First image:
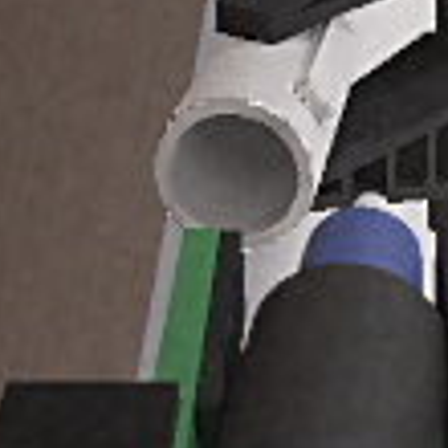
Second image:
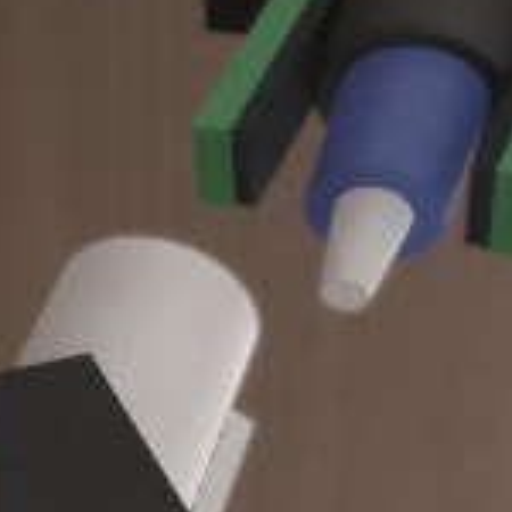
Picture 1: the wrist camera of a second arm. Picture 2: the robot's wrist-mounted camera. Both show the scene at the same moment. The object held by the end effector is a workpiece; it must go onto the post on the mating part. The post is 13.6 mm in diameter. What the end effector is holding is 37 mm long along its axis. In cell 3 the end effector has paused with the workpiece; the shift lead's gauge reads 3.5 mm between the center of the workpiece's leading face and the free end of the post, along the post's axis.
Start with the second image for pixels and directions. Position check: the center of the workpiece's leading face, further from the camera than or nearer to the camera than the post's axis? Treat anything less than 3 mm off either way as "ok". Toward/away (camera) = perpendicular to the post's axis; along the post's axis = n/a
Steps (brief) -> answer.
The second image: leading end at (155, 308), post at (344, 294)
The first image: leading end at (233, 176), post at (371, 210)
Let g be the gap along the axis, d the offset away from the second image's camera, and s the offset to the right in the second image
s ≈ -14.8 mm
In the second image it looks 5.9 mm out along the axis: 0.74 g + 0.67 d + 0.04 s = 5.9
In the first image it looks -15.9 mm across the axis (right is positive): -0.39 d + 0.92 s = -15.9
Solving: g = 3.5 mm, d = 5.9 mm
Answer: further

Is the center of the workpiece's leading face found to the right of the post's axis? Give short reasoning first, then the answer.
Leading end at (155, 308), post at (344, 294)
Gap along the axis ≈ 3.5 mm
Pushed straight on, it lands at (167, 282)
Its miss has a component of 169.7 px to the left
Scale that way ≈ 11.43 px/mm
Offset = 169.7 / 11.43 = 14.8 mm
Answer: no
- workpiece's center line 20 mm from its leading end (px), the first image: (262, 113)
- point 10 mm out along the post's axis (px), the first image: (378, 169)
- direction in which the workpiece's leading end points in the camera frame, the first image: [-0.12, 0.46, -0.88]
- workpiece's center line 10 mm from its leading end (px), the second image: (123, 381)
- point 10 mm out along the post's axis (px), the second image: (315, 376)
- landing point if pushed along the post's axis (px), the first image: (228, 190)
